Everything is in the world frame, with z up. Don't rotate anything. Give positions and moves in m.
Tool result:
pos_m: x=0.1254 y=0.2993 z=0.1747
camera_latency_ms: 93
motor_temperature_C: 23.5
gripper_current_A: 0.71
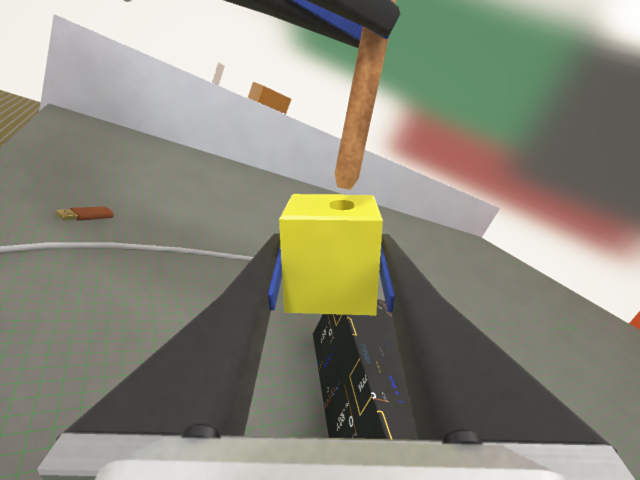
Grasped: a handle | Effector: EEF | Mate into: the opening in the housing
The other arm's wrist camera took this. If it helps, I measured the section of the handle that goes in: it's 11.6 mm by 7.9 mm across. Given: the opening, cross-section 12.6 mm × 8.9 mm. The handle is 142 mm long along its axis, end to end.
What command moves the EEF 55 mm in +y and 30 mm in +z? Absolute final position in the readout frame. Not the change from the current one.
x=0.1254 y=0.3543 z=0.2047
